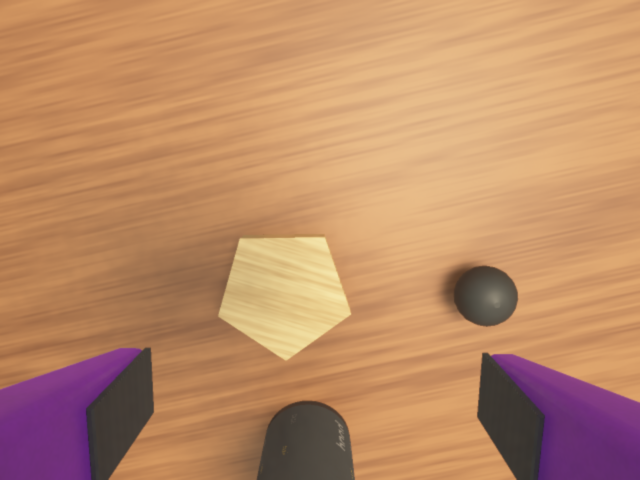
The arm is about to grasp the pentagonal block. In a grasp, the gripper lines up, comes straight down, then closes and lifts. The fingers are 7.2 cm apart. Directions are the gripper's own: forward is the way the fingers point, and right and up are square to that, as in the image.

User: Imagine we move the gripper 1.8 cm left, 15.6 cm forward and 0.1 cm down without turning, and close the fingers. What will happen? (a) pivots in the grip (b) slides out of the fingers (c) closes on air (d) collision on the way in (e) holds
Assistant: e

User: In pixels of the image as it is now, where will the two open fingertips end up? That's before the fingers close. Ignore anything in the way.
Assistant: [224, 250] and [349, 252]

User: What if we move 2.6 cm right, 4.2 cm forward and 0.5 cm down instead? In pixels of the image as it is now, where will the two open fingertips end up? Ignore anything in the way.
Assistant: [284, 331] and [510, 334]

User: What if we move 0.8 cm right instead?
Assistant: [189, 380] and [514, 385]

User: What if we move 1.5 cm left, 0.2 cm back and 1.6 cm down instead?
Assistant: [85, 448] and [409, 453]

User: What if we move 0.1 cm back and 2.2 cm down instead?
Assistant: [155, 474] and [473, 478]

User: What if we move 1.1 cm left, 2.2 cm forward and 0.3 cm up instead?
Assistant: [142, 328] and [410, 332]

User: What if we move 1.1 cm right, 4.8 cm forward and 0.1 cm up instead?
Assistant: [240, 307] and [458, 310]

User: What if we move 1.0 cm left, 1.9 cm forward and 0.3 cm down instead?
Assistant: [141, 355] and [413, 359]

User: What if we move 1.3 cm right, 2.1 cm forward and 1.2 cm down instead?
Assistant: [232, 382] and [494, 386]
